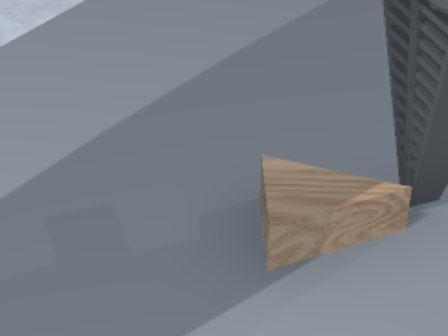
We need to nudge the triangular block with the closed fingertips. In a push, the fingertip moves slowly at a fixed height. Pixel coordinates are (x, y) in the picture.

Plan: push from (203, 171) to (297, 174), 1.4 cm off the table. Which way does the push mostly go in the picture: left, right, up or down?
right

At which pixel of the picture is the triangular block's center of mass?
(313, 210)

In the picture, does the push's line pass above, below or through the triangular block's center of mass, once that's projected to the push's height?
Above it

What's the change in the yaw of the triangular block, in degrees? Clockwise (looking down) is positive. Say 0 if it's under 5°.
36
